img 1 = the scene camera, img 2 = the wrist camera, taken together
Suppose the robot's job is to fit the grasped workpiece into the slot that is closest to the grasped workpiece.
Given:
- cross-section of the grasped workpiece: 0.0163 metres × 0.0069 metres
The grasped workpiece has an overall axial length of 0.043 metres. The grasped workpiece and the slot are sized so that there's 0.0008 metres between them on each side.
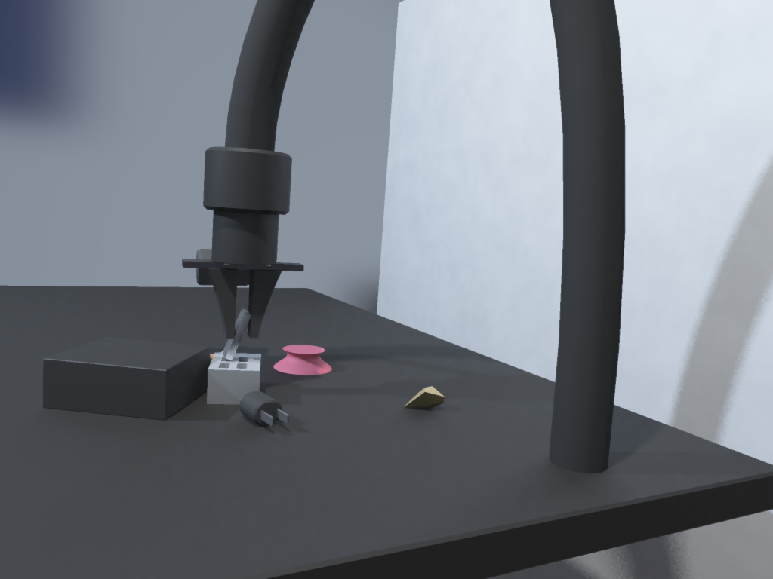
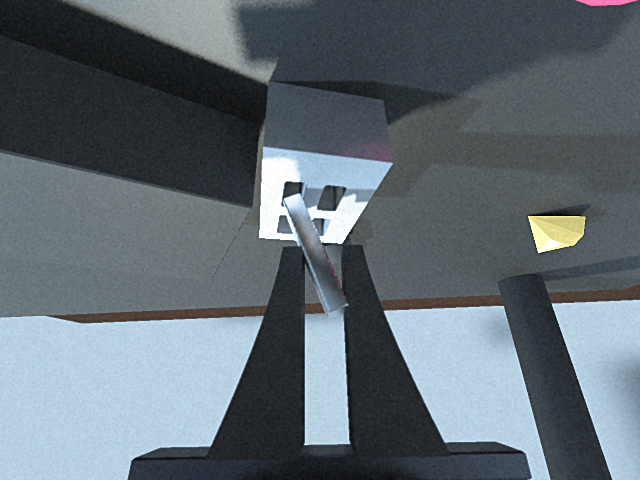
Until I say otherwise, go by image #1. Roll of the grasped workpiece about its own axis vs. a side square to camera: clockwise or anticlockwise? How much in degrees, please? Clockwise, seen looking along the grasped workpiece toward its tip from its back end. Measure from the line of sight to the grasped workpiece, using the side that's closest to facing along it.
14° anticlockwise
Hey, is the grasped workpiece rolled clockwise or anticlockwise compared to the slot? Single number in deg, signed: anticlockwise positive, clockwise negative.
+12
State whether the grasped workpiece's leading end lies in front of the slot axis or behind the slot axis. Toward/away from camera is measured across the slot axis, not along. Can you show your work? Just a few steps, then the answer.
Image #1: tip at (226, 356), slot at (226, 358)
Image #2: tip at (293, 206), slot at (293, 195)
Let g be the gap along the axis, d the offset away from image #1's camera, and s the offset to the right in image #1
s ≈ 0.2 mm
In image #1 it looks 1.9 mm out along the axis: 0.97 g + 0.23 d = 1.9
In image #2 it looks 4.1 mm out along the axis: 0.83 g - 0.56 d + 0.03 s = 4.1
Solving: g = 2.7 mm, d = -3.3 mm
Answer: In front
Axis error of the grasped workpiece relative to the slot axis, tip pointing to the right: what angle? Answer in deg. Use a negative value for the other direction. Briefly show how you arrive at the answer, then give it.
Tip at (226, 356)
30 mm back along its center line: (240, 325)
If it were straight, that would be at (228, 323)
The difference has a component of 12.6 px to the right
At about 1.18 px/mm, that's 12.6 / 1.18 = 10.7 mm
Its back end leans asin(10.7 / 30) = 21° that way, so its tip points to the left
Answer: -21
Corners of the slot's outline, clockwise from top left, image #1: (222, 356), (232, 356), (230, 361), (220, 361)
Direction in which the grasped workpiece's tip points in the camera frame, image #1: [-0.41, 0.91, 0.02]
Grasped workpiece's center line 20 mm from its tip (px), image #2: (312, 251)
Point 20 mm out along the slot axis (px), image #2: (292, 243)
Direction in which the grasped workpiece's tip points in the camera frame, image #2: [-0.37, -0.85, 0.36]
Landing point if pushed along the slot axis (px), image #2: (293, 200)
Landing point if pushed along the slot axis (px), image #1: (226, 359)
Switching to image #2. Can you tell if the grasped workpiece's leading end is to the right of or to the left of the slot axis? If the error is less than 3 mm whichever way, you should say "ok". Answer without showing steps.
ok
